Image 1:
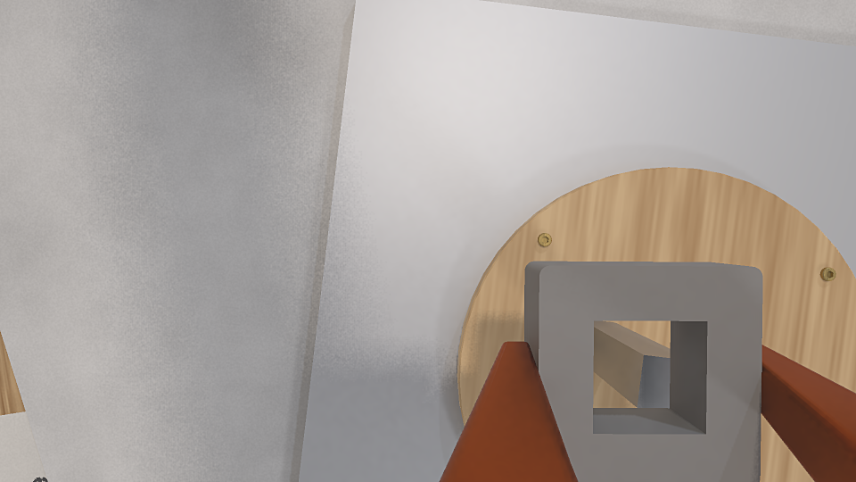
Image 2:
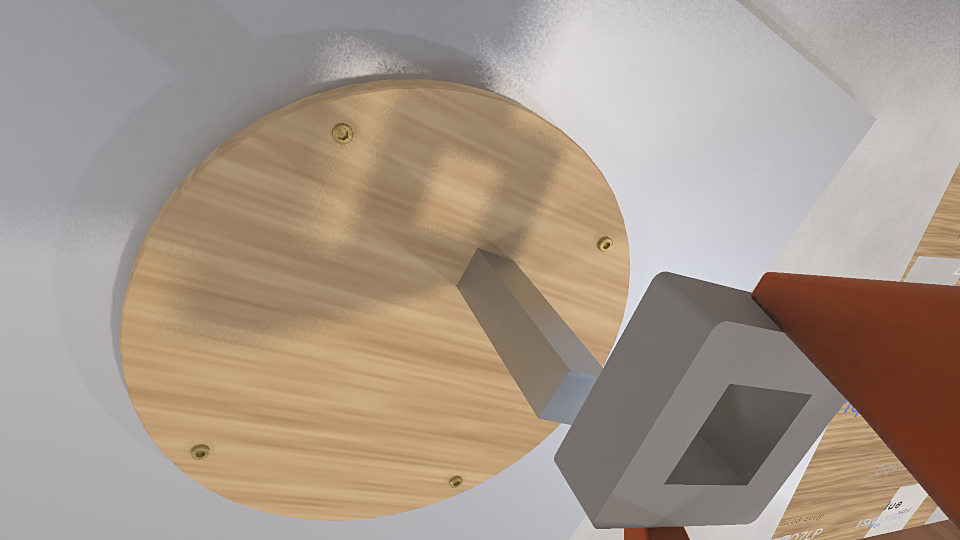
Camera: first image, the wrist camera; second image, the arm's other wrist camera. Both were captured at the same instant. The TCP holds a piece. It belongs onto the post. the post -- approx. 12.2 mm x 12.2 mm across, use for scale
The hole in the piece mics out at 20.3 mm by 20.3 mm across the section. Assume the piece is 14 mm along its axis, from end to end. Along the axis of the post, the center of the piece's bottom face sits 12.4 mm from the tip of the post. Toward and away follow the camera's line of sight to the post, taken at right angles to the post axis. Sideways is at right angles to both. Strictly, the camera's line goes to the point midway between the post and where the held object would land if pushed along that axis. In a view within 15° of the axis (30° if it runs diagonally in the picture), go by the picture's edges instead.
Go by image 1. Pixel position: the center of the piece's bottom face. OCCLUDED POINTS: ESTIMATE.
(620, 358)
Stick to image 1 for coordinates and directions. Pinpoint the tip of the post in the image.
(666, 384)
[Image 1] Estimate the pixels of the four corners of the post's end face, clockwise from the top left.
(643, 354), (696, 361), (689, 414), (637, 407)
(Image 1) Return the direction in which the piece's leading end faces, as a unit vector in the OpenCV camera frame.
[0.00, -0.01, 1.00]
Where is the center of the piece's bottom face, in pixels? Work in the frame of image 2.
(684, 383)
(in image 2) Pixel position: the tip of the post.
(576, 399)
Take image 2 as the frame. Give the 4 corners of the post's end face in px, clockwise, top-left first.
(570, 370), (614, 381), (583, 427), (538, 418)
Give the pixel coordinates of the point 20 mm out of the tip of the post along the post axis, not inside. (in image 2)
(632, 476)
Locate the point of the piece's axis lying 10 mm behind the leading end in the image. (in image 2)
(721, 421)
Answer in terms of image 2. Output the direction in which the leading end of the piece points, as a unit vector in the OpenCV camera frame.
[-0.34, -0.48, 0.81]
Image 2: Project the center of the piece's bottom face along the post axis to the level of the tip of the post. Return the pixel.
(645, 343)
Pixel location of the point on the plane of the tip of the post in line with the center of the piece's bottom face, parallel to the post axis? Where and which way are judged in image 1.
(600, 345)
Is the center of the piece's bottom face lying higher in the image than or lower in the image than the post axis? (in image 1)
Higher
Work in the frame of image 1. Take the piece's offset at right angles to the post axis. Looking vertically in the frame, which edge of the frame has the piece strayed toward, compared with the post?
The top edge
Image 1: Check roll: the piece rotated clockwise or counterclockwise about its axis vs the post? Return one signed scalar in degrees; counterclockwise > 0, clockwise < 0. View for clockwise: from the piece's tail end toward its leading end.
7
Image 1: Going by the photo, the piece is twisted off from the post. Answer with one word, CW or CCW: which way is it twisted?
CCW
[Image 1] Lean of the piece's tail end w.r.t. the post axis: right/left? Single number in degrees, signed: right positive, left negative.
0
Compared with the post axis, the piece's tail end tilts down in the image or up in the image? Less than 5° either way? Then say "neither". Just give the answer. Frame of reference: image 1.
neither
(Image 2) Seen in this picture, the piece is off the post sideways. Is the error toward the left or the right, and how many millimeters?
Toward the right, 17.6 mm
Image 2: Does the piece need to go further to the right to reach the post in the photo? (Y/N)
N
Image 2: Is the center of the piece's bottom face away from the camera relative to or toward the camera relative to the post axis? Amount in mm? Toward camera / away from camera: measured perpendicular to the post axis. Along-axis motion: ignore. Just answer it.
Toward, 0.3 mm
